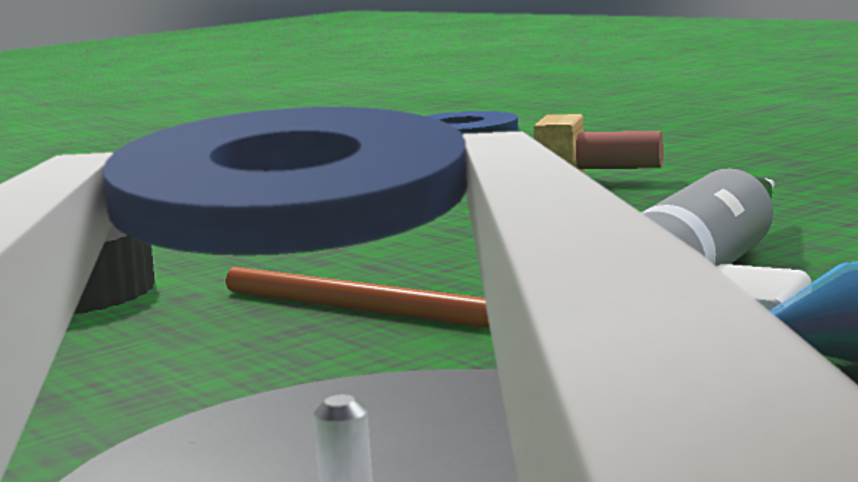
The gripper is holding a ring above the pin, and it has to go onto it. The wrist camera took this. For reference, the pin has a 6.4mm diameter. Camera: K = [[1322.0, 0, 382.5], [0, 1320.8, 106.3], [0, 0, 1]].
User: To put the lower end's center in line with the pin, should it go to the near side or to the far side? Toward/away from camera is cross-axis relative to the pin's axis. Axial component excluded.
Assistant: Far side

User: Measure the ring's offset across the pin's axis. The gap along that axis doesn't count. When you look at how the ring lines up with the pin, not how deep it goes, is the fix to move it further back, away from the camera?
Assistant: Yes

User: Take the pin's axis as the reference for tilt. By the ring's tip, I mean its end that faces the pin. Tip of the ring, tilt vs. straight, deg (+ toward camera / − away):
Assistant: -5.7°

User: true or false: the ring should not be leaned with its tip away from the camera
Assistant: true

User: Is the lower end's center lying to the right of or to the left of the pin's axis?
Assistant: Left

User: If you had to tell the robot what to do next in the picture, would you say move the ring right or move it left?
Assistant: I'd say move it right.

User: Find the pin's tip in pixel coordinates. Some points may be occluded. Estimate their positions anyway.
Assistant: (339, 400)

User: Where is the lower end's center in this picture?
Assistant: (289, 194)

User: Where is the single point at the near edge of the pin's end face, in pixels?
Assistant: (340, 405)

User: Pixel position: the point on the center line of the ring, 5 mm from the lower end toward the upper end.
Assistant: (285, 151)

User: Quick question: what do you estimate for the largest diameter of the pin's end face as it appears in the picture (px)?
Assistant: 30

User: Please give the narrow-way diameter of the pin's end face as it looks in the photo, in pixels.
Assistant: 11

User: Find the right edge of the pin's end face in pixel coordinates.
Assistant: (354, 398)

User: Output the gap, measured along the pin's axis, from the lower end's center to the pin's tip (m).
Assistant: 0.026

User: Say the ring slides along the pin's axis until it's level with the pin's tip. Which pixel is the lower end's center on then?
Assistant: (306, 416)
